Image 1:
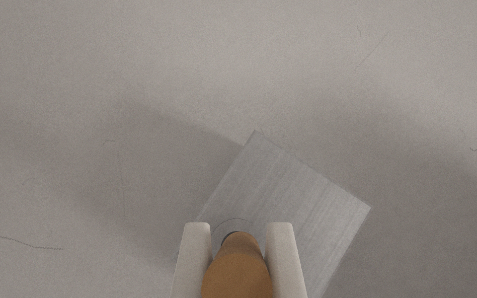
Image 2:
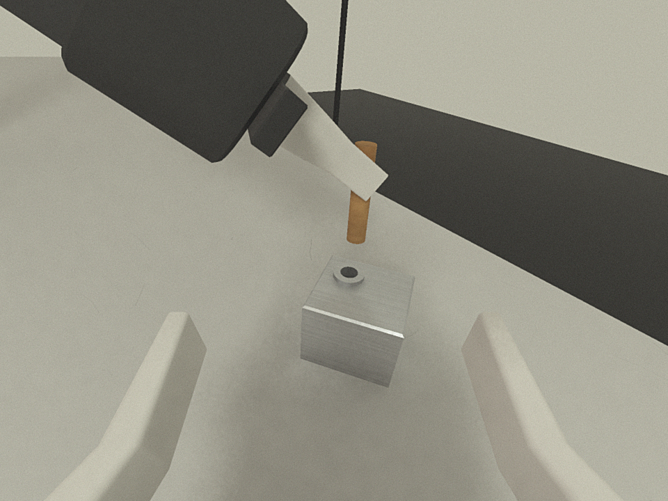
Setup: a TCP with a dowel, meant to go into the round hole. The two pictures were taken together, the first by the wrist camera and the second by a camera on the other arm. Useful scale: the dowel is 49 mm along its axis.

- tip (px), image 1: (240, 250)
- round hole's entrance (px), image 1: (236, 247)
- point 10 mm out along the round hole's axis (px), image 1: (238, 250)
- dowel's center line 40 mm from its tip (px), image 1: (237, 278)
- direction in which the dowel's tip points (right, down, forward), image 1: [0.02, 0.15, 0.99]
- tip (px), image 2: (355, 239)
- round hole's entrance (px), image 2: (349, 272)
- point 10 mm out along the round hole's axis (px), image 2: (351, 257)
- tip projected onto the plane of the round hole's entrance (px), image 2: (351, 271)
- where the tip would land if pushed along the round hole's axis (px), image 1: (236, 243)
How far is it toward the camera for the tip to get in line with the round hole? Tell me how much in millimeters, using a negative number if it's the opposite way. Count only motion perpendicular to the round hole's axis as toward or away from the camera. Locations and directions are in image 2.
0.5
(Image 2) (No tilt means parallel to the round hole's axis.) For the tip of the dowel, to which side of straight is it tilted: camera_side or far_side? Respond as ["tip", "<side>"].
["tip", "camera_side"]
